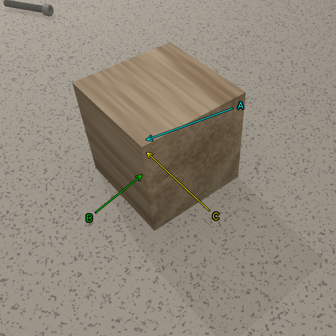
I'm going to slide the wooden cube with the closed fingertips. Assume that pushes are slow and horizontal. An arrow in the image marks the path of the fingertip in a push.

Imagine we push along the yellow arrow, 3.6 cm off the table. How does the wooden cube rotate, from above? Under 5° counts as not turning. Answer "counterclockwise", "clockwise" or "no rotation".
clockwise
